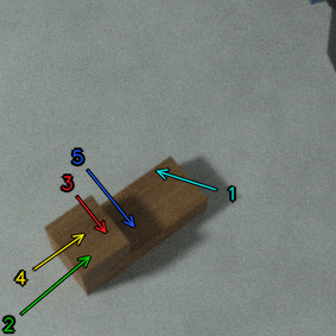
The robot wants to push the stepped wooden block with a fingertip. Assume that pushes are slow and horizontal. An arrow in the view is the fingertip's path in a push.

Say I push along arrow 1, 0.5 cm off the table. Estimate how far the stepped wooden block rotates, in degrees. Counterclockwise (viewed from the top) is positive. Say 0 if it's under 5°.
24
